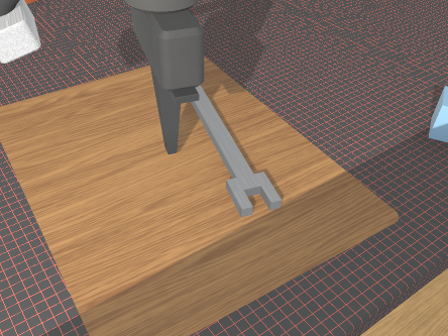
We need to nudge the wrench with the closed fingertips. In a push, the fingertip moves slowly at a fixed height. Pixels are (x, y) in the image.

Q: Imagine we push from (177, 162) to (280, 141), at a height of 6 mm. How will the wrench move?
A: It slides, and turns counterclockwise by about 30° (seen from above).
